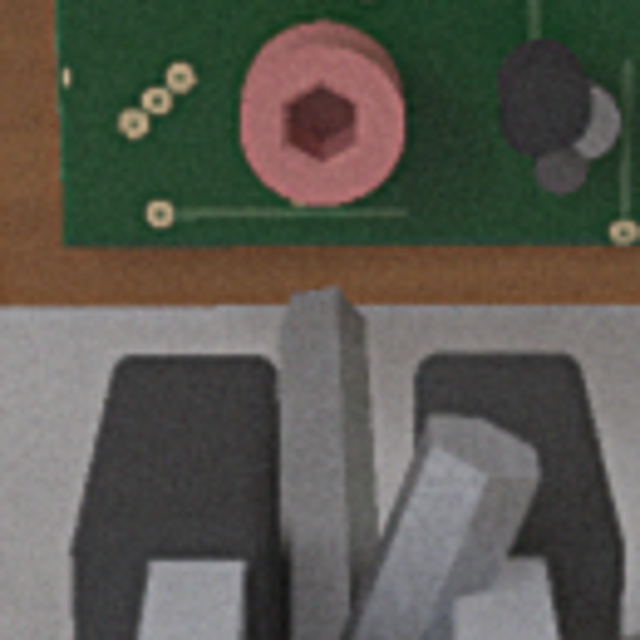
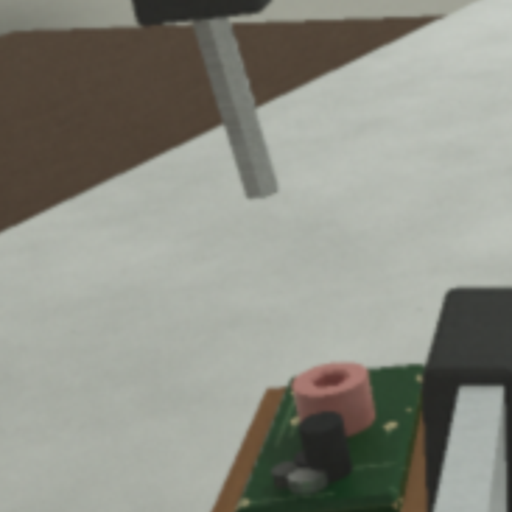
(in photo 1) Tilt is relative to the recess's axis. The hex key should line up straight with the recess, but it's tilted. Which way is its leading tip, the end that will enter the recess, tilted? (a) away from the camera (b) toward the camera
b
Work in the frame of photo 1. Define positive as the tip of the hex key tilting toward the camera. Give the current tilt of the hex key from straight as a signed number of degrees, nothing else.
5
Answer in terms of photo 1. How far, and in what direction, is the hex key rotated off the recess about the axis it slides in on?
20 degrees clockwise
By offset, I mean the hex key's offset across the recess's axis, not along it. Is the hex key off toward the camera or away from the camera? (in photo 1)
away from the camera
